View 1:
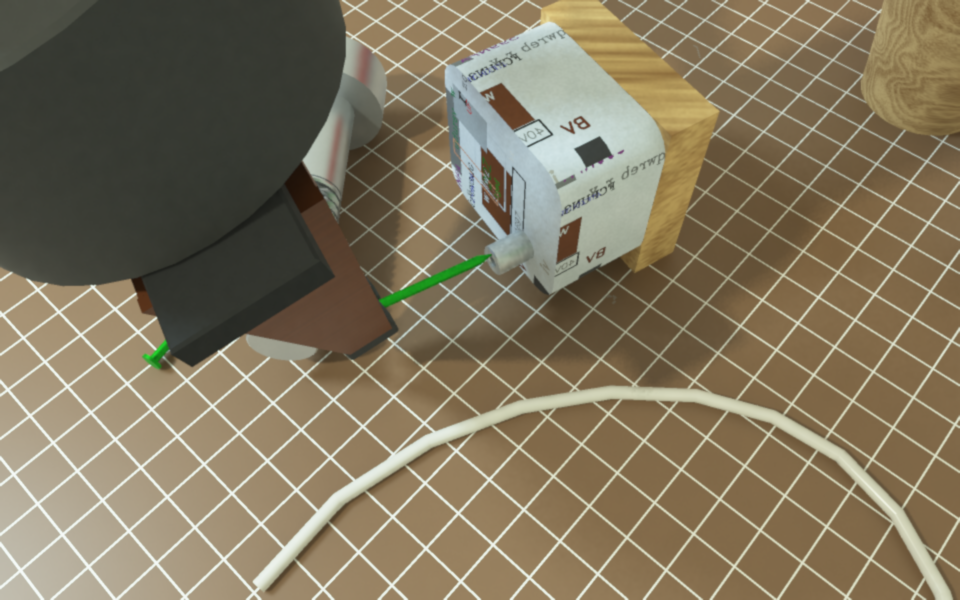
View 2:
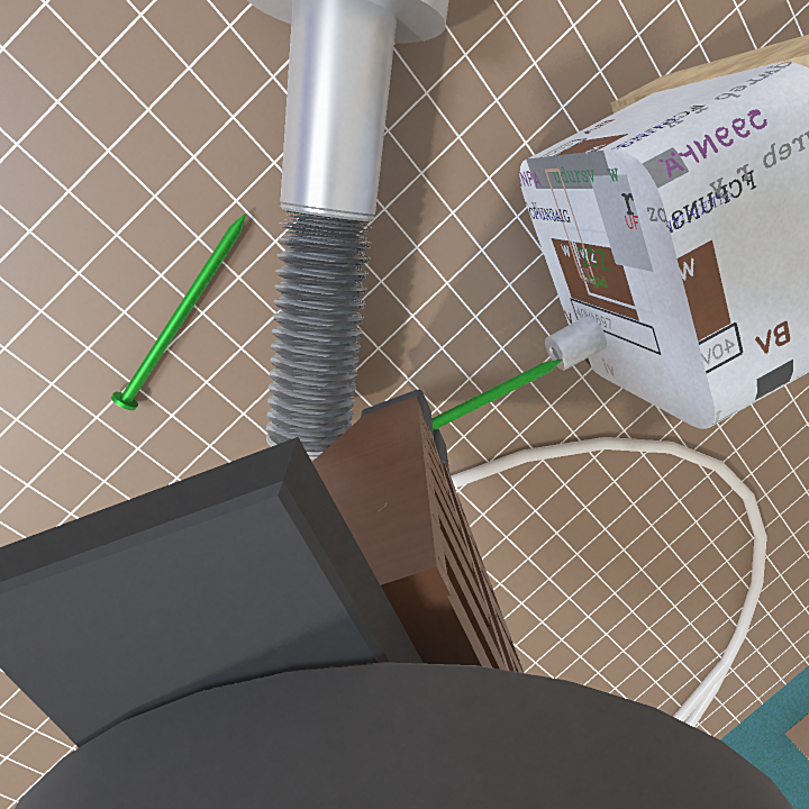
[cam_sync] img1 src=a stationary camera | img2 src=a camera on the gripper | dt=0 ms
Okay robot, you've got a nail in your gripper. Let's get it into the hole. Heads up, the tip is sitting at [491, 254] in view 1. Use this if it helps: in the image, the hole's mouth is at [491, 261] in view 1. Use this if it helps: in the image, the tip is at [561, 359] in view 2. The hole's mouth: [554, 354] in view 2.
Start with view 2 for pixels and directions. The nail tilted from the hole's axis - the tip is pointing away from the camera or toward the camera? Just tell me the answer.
away
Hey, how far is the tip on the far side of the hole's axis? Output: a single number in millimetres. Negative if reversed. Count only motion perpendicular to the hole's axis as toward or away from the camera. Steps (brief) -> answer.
View 2: tip at [561, 359], hole at [554, 354]
View 1: tip at [491, 254], hole at [491, 261]
Let g be the gap along the axis, d the offset away from view 2's camera, and s the offset downward in view 2
s ≈ 1.9 mm
In view 2 it looks -0.8 mm out along the axis: 0.95 g + 0.3 d = -0.8
In view 1 it looks -1.7 mm across the axis (down is positive): 0.84 d + 0.54 s = -1.7
Solving: g = 0.2 mm, d = -3.2 mm
Answer: -3.2
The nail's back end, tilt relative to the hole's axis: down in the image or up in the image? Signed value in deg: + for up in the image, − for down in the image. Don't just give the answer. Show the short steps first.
Tip at [561, 359]
30 mm back along its center line: [448, 416]
If it were straight, that would be at [449, 420]
The difference has a component of 4.0 px up in the image
At about 4.35 px/mm, that's 4.0 / 4.35 = 0.9 mm
Its back end leans asin(0.9 / 30) = 2° that way, so its tip points down in the image
Answer: 2
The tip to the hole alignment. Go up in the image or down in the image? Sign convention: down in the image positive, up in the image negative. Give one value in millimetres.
-1.9
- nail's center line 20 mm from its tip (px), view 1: [427, 283]
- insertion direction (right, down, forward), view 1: [0.85, -0.45, 0.26]
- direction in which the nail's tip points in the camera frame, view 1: [0.87, -0.41, 0.26]
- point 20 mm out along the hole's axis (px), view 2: [481, 393]
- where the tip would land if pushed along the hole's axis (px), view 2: [562, 359]
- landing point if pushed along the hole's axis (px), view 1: [492, 254]
